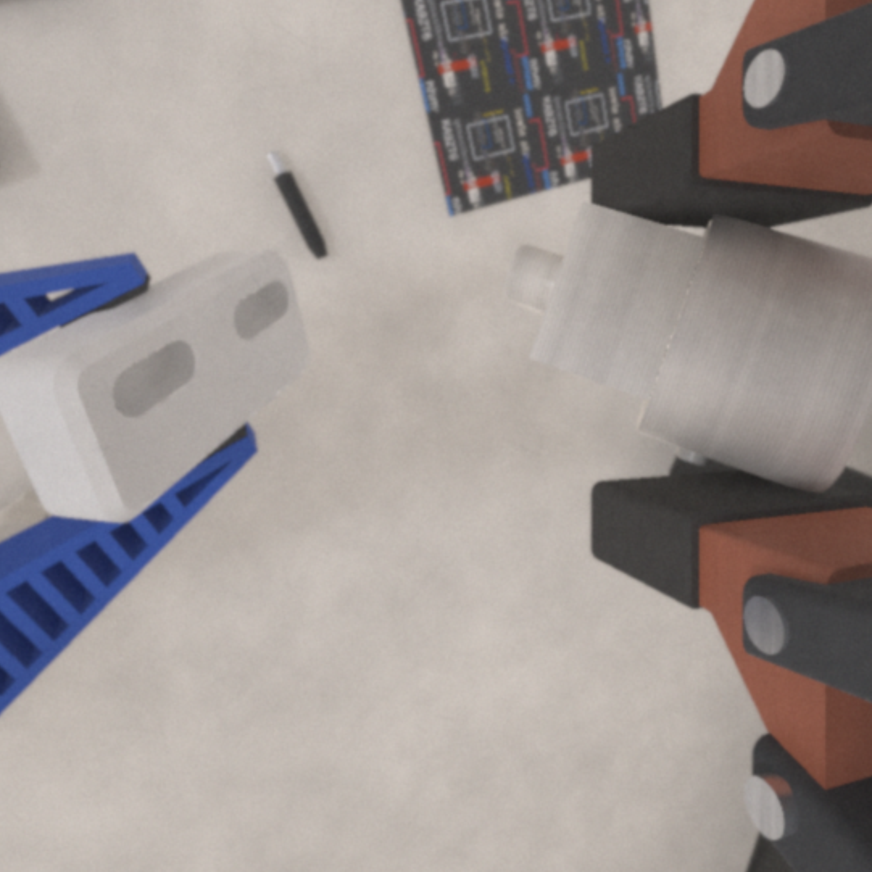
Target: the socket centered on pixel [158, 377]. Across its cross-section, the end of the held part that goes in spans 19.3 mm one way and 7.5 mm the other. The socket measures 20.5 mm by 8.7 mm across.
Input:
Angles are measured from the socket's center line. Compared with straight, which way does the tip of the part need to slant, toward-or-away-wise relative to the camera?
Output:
Away from the camera

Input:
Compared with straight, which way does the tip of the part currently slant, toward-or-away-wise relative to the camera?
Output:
Toward the camera

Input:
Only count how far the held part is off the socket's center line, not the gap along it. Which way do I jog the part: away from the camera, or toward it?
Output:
away

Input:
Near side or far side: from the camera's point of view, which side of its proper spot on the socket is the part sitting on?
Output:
Near side

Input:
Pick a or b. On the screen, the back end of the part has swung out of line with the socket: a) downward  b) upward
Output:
a

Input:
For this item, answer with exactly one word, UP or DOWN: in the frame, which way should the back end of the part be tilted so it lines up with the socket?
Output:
UP

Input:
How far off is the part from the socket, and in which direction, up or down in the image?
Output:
15.2 mm up

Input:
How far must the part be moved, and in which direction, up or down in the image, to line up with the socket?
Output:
15.2 mm down
